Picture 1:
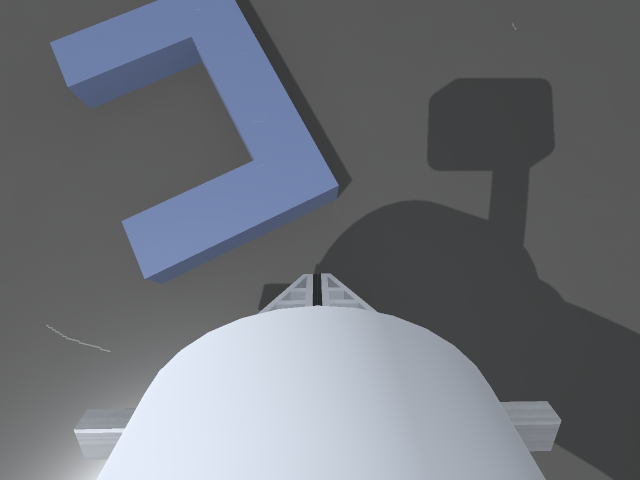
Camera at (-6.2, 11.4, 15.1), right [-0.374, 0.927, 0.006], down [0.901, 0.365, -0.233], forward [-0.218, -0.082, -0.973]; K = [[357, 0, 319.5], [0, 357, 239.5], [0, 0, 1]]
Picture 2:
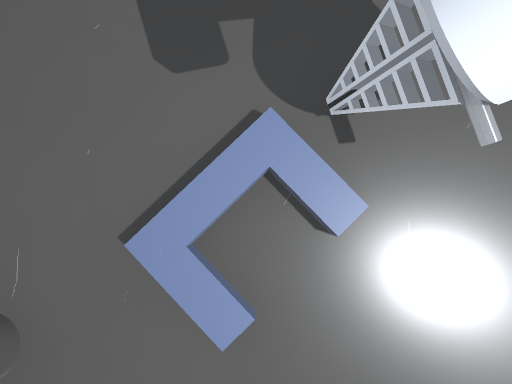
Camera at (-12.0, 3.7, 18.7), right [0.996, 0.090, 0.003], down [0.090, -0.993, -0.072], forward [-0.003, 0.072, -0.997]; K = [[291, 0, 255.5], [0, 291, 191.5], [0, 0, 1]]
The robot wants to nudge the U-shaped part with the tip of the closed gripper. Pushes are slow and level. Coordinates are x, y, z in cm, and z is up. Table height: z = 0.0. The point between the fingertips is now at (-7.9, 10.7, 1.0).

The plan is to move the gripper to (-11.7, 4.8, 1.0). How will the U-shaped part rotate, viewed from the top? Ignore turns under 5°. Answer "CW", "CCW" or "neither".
neither

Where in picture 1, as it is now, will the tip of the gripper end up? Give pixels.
(225, 146)

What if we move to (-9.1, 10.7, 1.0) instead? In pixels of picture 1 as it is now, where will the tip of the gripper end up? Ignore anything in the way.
(328, 250)
